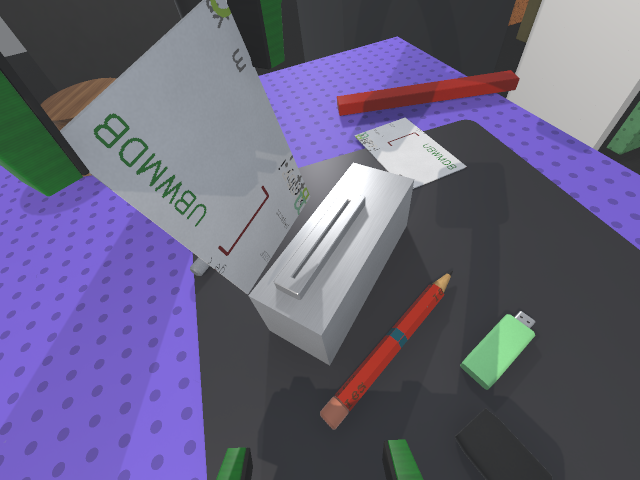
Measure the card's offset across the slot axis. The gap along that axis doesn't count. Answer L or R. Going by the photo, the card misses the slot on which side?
L
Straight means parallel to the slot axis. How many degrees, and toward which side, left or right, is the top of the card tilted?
9 degrees, left
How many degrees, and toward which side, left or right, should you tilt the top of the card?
9 degrees, right
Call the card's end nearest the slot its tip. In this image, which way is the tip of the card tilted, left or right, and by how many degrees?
Right, 9 degrees
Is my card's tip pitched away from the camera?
Yes.
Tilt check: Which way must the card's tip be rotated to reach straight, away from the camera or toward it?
The tip must be rotated 7° toward the camera.
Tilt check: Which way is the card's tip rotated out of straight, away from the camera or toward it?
The tip is rotated 7° away from the camera.
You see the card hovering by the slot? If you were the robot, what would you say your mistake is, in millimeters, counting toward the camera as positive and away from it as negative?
+7 mm
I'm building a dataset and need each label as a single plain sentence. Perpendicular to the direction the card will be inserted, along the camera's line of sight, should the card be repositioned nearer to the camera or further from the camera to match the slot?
It should be repositioned further from the camera.
